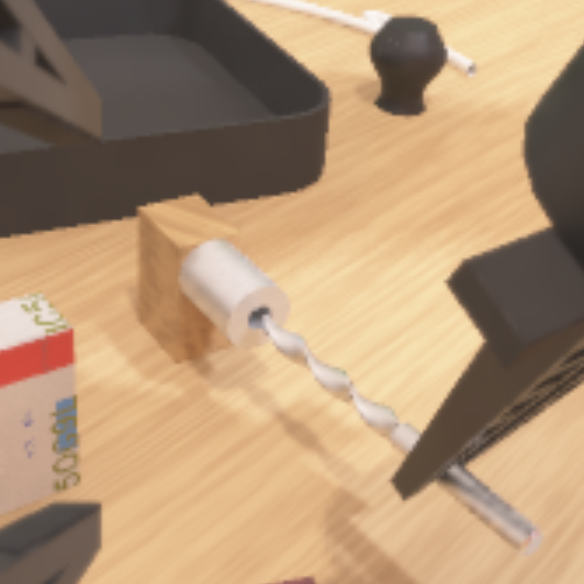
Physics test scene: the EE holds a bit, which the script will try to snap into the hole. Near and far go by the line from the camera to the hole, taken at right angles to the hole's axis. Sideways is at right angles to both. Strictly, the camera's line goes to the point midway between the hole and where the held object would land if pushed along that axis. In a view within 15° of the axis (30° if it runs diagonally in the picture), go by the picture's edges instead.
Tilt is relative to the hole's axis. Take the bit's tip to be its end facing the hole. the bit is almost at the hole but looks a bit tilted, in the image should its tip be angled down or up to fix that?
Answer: its tip should be angled up.
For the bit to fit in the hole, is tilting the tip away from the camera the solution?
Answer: Yes
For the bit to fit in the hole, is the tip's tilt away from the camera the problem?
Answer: No
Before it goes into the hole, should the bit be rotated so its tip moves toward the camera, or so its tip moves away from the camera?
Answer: It should be rotated so its tip moves away from the camera.
